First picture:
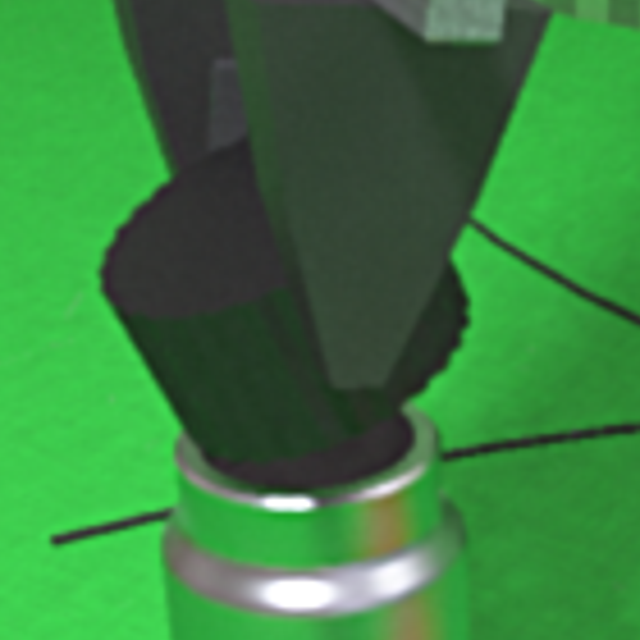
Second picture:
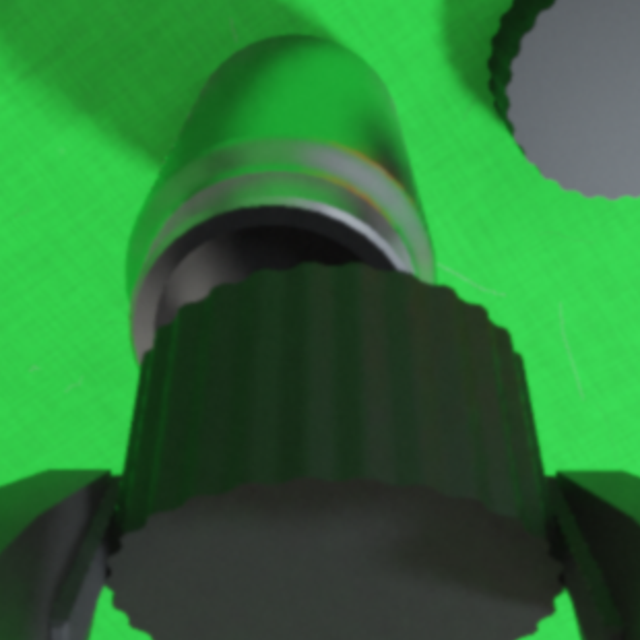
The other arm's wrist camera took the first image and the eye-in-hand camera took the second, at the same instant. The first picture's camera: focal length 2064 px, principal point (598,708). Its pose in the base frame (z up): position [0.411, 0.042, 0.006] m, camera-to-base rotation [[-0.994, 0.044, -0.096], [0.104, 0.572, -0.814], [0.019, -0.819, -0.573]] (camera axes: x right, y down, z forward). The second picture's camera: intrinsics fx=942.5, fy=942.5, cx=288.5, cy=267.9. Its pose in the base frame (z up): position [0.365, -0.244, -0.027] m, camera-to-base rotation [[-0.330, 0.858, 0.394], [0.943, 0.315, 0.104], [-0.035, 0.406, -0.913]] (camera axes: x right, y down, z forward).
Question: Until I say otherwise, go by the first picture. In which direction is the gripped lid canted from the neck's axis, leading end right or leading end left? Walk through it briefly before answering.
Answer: Leading end at (324,357)
20 mm back along its center line: (263,239)
If it were straight, that would be at (315,220)
The difference has a component of 53.7 px left
At about 7.56 px/mm, that's 53.7 / 7.56 = 7.1 mm
Its tail end leans asin(7.1 / 20) = 21° that way, so its leading end points right
=> Right
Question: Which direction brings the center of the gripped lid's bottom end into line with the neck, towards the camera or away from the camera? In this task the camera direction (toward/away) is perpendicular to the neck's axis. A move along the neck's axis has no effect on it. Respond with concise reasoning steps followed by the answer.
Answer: The first picture: leading end at (324,357), neck at (307,437)
The second picture: leading end at (330,396), neck at (274,338)
Let g be the gap along the axis, d the offset away from the first picture's camera, and s the offset to the right in the first picture
s ≈ 3.1 mm
In the first picture it looks 11.0 mm out along the axis: 0.89 g + 0.46 d = 11.0
In the second picture it looks 7.1 mm across the axis (right is positive): -0.98 d + 0.2 s = 7.1
Solving: g = 15.8 mm, d = -6.6 mm
=> Away
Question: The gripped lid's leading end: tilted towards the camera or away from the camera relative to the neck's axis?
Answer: Away
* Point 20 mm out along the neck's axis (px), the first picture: (298,310)
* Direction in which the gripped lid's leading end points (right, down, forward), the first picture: [0.32, 0.67, 0.67]
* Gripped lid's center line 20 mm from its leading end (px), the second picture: (332,558)
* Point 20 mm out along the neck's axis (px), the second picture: (266,422)
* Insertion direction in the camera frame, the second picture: [0.03, -0.41, 0.91]
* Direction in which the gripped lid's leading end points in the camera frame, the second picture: [0.02, -0.72, 0.70]
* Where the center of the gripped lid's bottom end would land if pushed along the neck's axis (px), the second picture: (330,332)
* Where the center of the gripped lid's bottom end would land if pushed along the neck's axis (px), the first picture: (330,457)
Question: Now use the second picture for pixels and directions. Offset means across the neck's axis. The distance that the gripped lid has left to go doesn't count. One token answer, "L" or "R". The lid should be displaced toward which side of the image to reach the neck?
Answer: L
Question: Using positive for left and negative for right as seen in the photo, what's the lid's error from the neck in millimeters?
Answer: -7.2 mm
